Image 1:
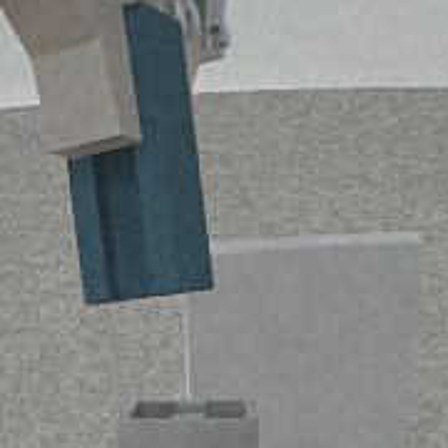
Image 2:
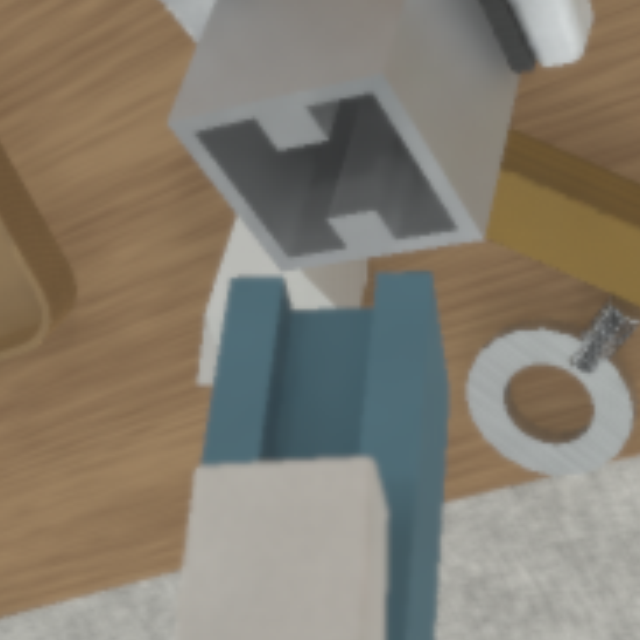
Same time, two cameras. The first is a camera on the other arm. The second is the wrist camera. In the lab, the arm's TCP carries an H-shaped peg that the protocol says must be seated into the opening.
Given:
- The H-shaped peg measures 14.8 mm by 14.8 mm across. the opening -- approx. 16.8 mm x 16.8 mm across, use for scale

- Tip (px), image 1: [151, 297]
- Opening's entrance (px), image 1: [189, 409]
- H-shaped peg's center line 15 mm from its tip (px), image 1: [138, 197]
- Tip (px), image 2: [344, 332]
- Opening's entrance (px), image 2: [327, 180]
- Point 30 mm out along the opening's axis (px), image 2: [240, 484]
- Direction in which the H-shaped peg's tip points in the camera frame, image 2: [0.05, -0.90, 0.43]
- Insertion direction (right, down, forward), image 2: [0.17, -0.90, 0.40]
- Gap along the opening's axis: 17 mm
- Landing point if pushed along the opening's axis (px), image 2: [388, 170]
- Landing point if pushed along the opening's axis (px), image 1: [152, 409]
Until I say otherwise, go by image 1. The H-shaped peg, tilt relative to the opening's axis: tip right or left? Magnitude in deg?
7° right
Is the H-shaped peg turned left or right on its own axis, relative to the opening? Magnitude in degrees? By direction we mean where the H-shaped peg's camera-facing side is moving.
19° left
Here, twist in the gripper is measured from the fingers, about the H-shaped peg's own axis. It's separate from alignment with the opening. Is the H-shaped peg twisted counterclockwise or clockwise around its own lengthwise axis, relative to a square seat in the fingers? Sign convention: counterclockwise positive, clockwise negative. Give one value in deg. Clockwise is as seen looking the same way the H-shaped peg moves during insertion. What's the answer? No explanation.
0
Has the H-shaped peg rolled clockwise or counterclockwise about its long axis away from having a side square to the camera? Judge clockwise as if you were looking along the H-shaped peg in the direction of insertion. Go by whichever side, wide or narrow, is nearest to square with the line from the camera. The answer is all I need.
Clockwise
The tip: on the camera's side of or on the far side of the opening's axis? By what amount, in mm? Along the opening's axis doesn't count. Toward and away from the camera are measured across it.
0 mm
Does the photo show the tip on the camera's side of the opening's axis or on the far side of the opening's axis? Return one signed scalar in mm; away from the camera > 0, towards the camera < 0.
0
